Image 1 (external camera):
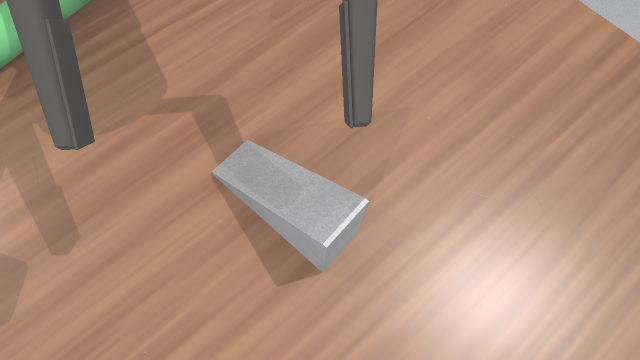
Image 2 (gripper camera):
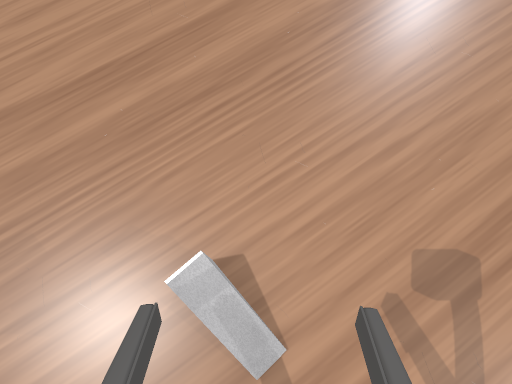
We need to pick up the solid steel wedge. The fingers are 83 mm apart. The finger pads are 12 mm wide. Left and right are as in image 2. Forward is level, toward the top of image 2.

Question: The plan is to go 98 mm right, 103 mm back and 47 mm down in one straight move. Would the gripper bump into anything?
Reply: No.
